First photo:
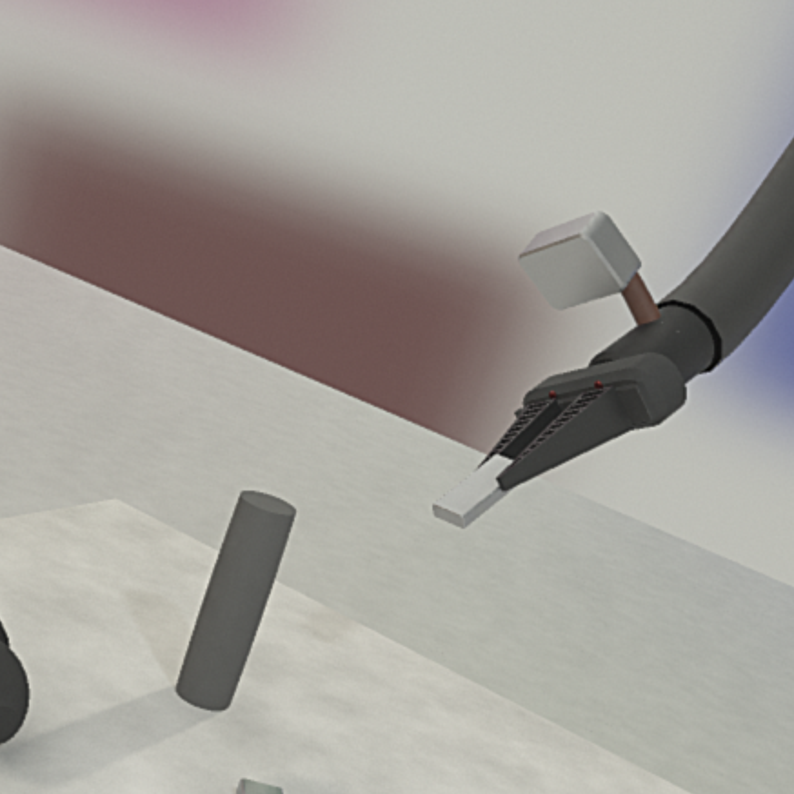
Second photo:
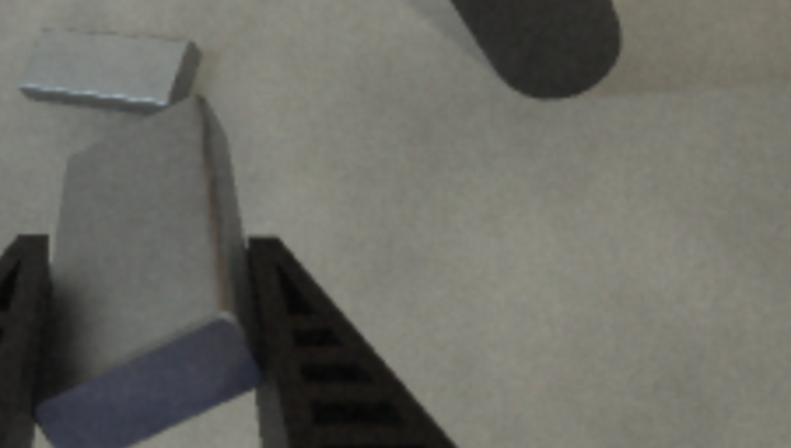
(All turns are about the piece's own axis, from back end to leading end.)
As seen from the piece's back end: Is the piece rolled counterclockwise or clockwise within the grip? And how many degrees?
Counterclockwise, 28°
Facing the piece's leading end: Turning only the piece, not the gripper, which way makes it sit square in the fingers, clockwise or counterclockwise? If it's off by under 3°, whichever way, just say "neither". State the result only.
Counterclockwise
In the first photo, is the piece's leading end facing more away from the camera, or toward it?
Toward
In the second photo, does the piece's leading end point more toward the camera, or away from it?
Away
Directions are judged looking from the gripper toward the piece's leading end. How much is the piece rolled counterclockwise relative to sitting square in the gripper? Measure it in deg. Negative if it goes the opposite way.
+28
